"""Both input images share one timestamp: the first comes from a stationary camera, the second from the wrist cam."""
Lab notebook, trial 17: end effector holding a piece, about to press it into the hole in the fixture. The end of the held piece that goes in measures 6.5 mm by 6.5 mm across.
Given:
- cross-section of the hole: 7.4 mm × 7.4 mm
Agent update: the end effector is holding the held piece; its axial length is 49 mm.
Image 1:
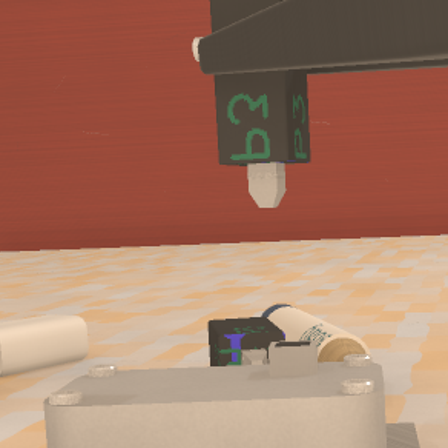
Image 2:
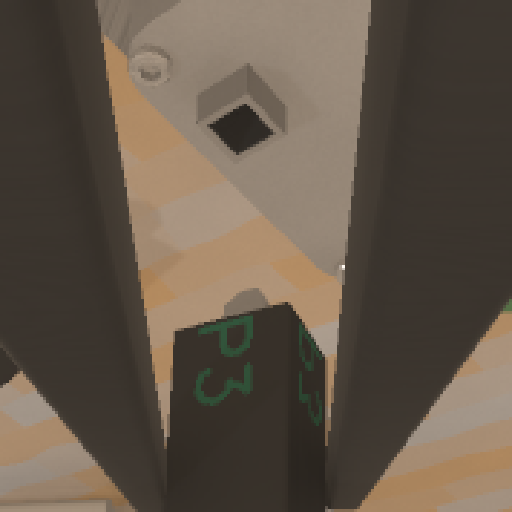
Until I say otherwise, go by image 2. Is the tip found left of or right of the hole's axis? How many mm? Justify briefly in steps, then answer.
Tip at (252, 295), hole at (241, 129)
Gap along the axis ≈ 30.6 mm
Pushed straight in, it lands at (255, 145)
Its miss has a component of 14.0 px right
Scale that way ≈ 6.09 px/mm
Offset = 14.0 / 6.09 = 2.3 mm
Answer: 2.3 mm right
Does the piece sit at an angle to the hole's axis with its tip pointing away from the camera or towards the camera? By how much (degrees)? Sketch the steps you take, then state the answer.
Tip at (252, 295)
30 mm back along its center line: (248, 464)
If it were straight, that would be at (250, 463)
The difference has a component of 1.0 px away from the camera
At about 3.53 px/mm, that's 1.0 / 3.53 = 0.3 mm
Its tail end leans asin(0.3 / 30) = 1° that way, so its tip points towards the camera
Answer: 1 degree towards
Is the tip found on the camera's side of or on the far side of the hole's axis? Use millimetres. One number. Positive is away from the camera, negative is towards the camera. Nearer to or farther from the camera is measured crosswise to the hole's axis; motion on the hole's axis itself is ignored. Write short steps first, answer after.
Image 2: tip at (252, 295), hole at (241, 129)
Image 1: tip at (268, 207), hole at (293, 343)
Let g be the gap along the axis, d the offset away from image 2's camera, and s the offset to the right in image 2
s ≈ 2.3 mm
In image 2 it looks 23.4 mm out along the axis: 0.69 g + 0.73 d - 0.01 s = 23.4
In image 1 it looks 30.4 mm out along the axis: 0.99 g + 0.09 d - 0.1 s = 30.4
Solving: g = 30.7 mm, d = 3.1 mm
Answer: 3.1
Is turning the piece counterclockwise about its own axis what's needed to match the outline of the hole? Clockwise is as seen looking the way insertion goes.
yes
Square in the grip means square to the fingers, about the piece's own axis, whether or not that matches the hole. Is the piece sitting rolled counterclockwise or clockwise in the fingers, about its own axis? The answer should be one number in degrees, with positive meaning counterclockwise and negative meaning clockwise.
23
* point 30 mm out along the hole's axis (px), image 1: (286, 209)
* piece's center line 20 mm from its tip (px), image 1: (263, 115)
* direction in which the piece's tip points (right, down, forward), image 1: [0.04, 0.99, 0.14]
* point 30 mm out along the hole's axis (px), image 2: (238, 277)
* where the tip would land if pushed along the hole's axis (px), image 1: (275, 344)
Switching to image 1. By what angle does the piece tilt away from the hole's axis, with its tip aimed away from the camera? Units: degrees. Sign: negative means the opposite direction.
-1
